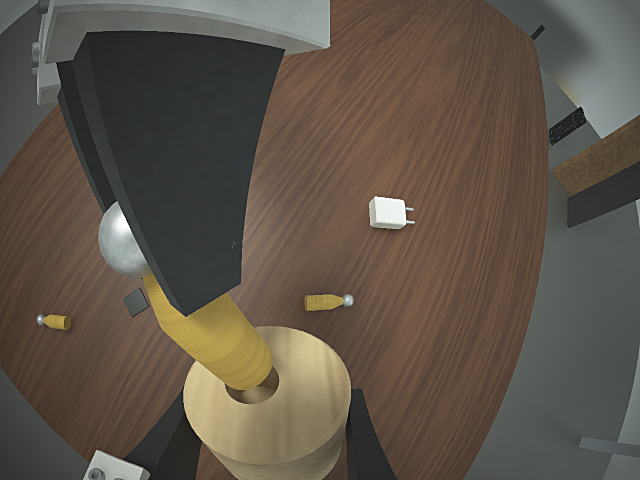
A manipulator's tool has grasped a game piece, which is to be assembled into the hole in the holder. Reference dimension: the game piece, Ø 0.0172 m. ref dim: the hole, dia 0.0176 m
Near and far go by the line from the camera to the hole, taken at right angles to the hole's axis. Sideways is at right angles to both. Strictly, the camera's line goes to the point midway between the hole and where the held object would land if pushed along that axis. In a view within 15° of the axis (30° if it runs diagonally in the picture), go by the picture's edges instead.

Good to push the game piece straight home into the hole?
No. Tilt the game piece's back end 18.6° right and 4.0° away from the camera, pivoting on its leading end. Then push it straight in.
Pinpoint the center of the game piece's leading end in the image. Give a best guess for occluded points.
(246, 364)
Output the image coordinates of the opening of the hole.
(251, 380)
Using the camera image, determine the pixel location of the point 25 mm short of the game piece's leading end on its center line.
(199, 315)
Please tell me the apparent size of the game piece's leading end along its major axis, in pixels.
53
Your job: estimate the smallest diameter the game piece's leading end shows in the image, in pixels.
43
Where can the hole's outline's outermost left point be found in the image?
(225, 387)
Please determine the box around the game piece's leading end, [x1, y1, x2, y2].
[223, 341, 271, 389]
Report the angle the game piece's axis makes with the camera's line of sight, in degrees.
38.7
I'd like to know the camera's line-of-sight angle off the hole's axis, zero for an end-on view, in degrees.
35.1
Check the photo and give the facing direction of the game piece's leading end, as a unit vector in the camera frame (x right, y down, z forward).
[0.26, 0.75, 0.61]
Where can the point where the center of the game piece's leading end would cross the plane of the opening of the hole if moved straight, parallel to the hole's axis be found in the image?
(251, 380)
